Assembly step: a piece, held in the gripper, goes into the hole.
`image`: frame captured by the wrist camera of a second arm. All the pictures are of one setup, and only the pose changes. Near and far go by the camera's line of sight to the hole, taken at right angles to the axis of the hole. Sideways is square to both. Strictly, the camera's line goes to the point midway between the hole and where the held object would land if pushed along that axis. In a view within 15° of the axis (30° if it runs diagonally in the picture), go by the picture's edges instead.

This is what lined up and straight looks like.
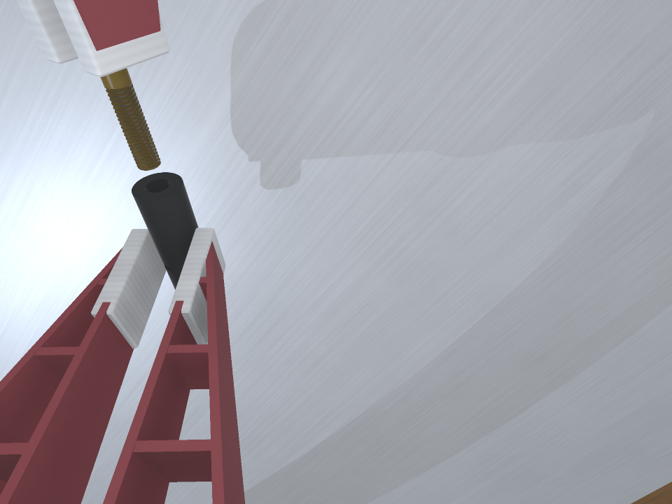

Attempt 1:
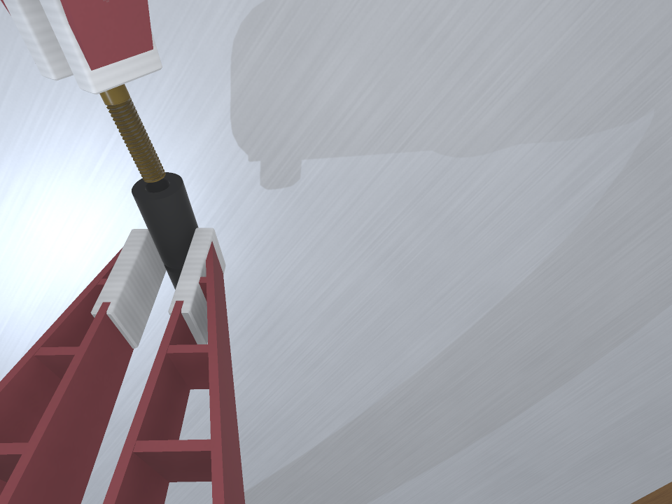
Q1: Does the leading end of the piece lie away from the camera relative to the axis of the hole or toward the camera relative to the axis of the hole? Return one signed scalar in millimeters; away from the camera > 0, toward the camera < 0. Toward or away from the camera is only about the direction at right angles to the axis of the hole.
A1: 0
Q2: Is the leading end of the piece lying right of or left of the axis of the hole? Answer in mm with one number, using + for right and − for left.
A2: 0
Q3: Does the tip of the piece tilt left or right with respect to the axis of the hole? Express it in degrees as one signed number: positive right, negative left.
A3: 4.3
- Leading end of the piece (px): x=155, y=177
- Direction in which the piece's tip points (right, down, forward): [0.11, 0.73, 0.67]

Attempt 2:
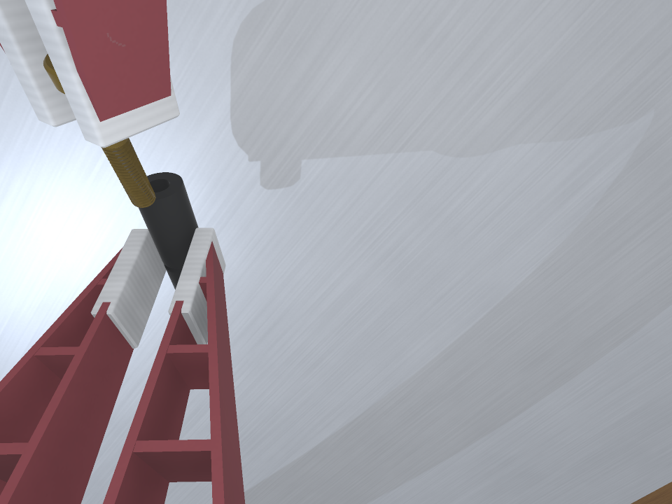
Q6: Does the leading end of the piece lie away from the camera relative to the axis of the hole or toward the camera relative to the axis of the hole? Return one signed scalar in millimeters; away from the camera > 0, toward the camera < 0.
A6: -6
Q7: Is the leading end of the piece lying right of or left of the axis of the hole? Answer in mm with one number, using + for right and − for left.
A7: -4
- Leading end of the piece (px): x=143, y=199
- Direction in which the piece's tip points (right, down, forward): [-0.11, 0.50, 0.86]

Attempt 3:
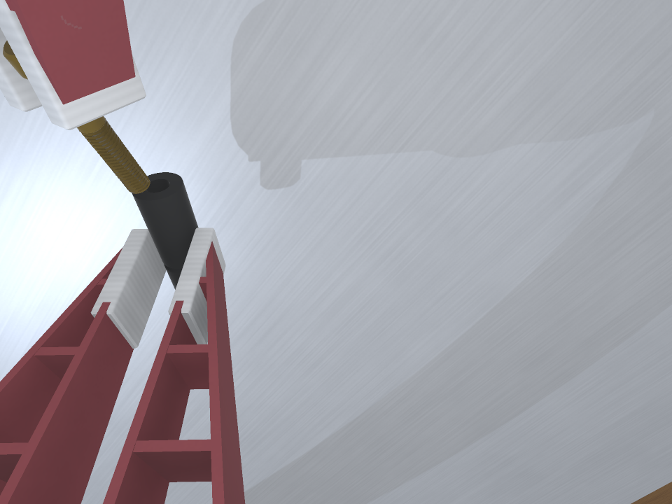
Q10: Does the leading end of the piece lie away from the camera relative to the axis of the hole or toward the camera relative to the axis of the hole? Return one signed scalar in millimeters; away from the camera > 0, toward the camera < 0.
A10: -2
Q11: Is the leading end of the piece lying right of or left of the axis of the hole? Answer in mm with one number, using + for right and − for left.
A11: -4
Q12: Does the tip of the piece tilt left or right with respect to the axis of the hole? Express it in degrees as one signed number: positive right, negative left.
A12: 10.6
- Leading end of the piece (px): x=139, y=185
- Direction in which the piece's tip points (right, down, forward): [0.06, 0.49, 0.87]

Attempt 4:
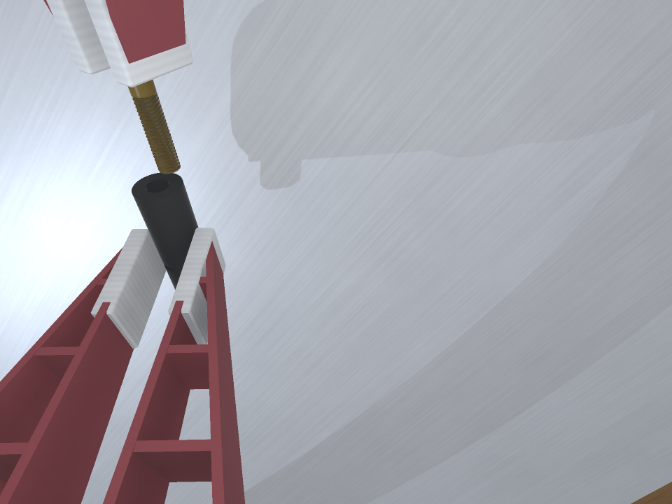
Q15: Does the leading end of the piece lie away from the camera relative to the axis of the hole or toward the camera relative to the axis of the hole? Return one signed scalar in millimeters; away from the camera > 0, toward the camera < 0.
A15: 2
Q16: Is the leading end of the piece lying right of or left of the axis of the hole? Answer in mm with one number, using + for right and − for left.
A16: 5
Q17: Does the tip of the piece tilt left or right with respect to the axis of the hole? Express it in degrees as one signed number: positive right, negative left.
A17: -0.2
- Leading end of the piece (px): x=169, y=168
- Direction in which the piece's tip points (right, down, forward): [0.01, 0.72, 0.69]

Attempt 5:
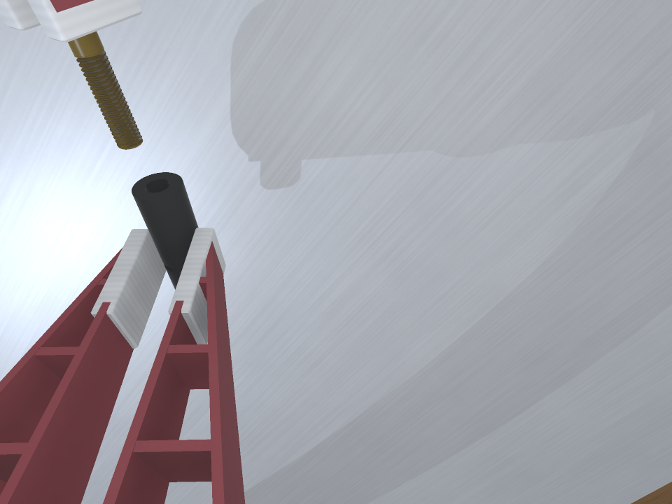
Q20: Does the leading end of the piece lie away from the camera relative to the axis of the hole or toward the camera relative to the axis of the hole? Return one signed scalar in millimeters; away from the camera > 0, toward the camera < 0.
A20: -2
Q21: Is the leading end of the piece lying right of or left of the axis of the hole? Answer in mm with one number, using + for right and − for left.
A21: -2
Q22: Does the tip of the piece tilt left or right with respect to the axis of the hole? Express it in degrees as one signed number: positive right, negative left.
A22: 2.0
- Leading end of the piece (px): x=130, y=143
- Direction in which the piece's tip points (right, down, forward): [0.04, 0.70, 0.71]

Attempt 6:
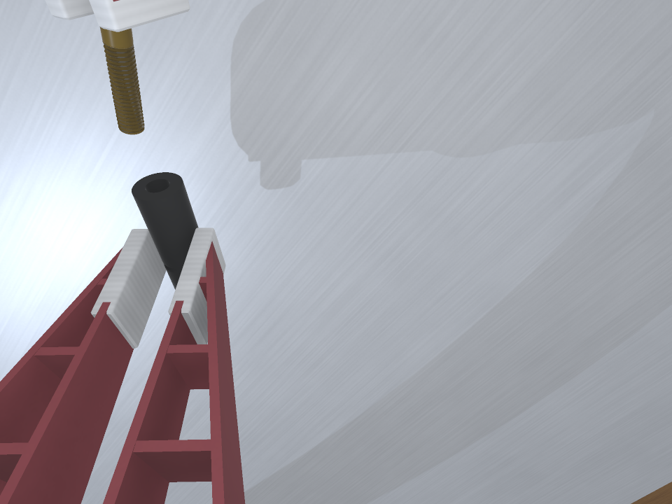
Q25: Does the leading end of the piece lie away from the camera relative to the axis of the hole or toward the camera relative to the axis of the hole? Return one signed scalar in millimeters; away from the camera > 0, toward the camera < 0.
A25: 3
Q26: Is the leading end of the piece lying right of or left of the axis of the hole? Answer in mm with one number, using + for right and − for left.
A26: -1
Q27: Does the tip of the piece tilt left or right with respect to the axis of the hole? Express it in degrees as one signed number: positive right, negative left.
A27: -10.4
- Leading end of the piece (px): x=131, y=128
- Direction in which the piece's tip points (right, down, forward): [-0.24, 0.64, 0.73]

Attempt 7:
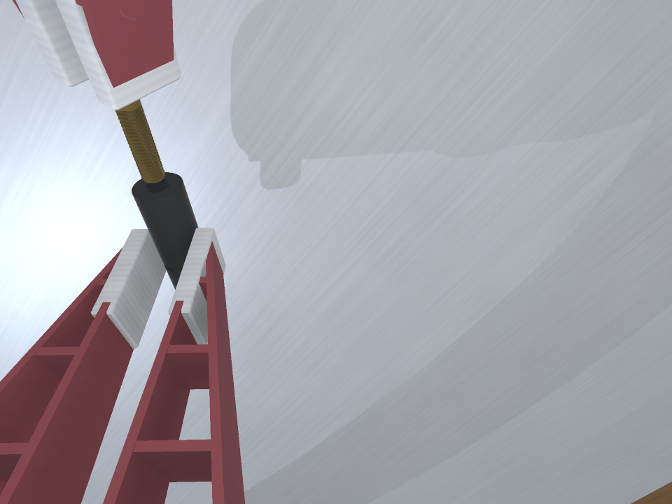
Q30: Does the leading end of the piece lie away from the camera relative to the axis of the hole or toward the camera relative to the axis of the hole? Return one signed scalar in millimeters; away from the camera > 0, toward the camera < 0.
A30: 0
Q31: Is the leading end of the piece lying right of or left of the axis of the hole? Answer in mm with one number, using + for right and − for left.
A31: 0
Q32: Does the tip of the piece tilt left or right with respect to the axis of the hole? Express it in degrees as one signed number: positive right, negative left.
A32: -0.8
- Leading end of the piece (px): x=153, y=176
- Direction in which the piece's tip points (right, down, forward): [-0.07, 0.63, 0.77]
